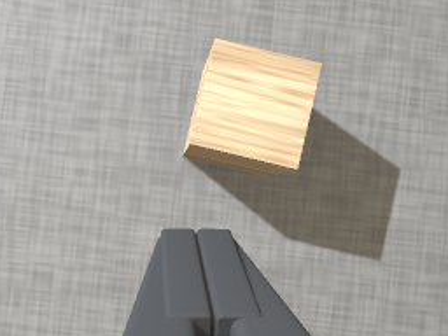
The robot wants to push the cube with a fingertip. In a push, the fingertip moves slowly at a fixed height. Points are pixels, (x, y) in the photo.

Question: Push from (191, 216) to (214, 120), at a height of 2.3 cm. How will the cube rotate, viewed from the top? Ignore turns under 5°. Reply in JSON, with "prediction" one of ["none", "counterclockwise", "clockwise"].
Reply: {"prediction": "clockwise"}
